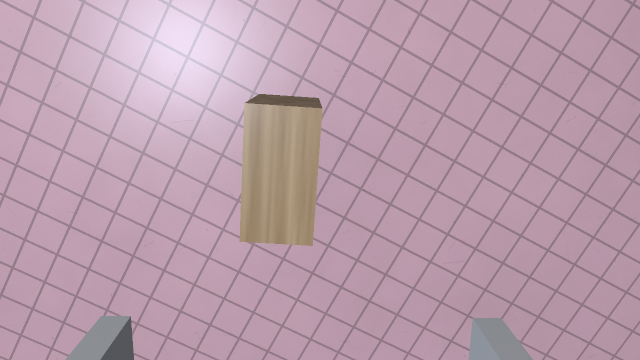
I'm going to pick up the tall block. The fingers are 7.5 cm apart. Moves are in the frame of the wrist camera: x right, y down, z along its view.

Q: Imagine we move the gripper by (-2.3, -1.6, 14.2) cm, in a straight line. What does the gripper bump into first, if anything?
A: Nothing

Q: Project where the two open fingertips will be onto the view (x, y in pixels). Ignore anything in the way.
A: (195, 224) and (341, 226)

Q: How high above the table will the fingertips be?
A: 1.0 cm

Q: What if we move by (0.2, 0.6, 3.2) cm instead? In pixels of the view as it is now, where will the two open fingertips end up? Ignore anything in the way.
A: (182, 336) and (441, 337)
